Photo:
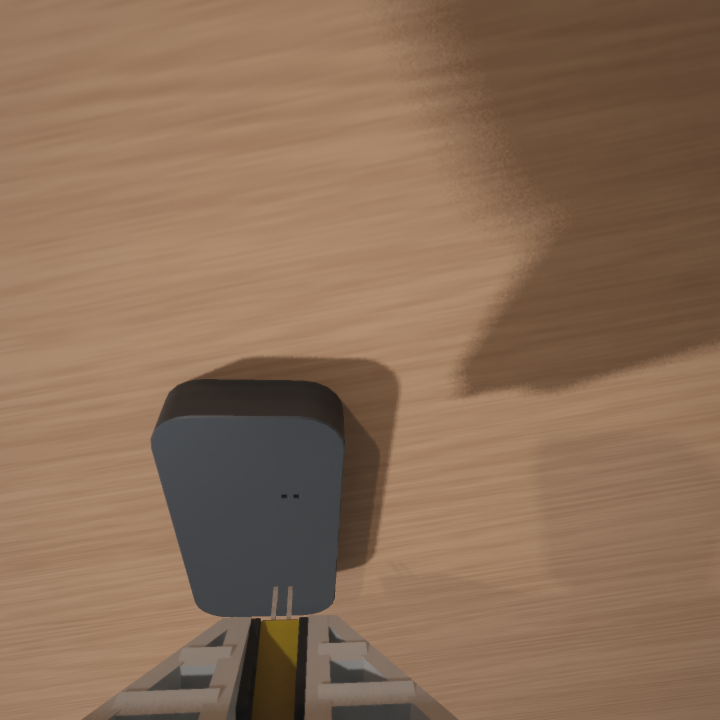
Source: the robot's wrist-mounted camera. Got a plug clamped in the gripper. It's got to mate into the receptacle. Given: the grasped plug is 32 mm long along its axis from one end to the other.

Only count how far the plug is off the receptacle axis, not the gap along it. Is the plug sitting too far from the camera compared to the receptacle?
No
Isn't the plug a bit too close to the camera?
Yes
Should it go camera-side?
No.
